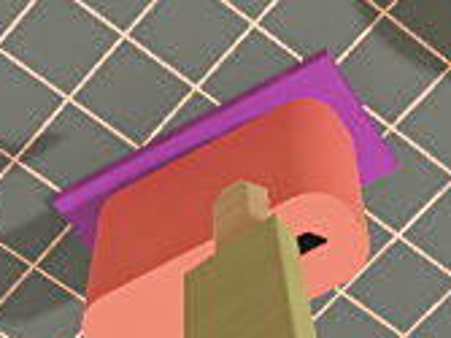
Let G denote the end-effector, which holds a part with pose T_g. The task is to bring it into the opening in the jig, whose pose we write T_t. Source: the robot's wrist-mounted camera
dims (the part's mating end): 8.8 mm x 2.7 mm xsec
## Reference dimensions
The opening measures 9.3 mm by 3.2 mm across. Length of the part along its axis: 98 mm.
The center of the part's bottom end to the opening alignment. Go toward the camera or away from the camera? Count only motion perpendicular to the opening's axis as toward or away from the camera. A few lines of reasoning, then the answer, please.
Leading end at (233, 188), opening at (296, 247)
Gap along the axis ≈ 8.1 mm
Pushed straight in, it lands at (233, 158)
Its miss has a component of 91.6 px toward the camera
Scale that way ≈ 6.06 px/mm
Offset = 91.6 / 6.06 = 15.1 mm
Answer: away

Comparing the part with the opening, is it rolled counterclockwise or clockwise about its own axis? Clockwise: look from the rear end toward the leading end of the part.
counterclockwise

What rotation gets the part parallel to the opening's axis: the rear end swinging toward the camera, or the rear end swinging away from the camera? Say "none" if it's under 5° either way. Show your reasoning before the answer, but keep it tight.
Leading end at (233, 188)
30 mm back along its center line: (244, 310)
If it were straight, that would be at (233, 324)
The difference has a component of 13.1 px toward the camera
At about 7.22 px/mm, that's 13.1 / 7.22 = 1.8 mm
Its rear end leans asin(1.8 / 30) = 3° that way, so its leading end points away from the camera
Answer: none

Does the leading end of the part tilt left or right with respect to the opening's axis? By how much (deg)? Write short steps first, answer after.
Leading end at (233, 188)
30 mm back along its center line: (244, 310)
If it were straight, that would be at (233, 324)
The difference has a component of 12.4 px right
At about 8.64 px/mm, that's 12.4 / 8.64 = 1.4 mm
Its rear end leans asin(1.4 / 30) = 3° that way, so its leading end points left
Answer: left, 3°
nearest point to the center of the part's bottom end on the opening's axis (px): (298, 280)
